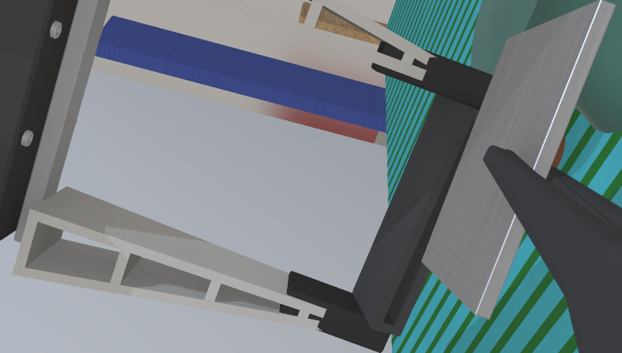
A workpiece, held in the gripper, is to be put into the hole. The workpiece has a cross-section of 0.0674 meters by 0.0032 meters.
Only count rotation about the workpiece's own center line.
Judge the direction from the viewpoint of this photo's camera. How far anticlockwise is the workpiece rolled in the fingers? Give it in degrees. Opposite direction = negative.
0
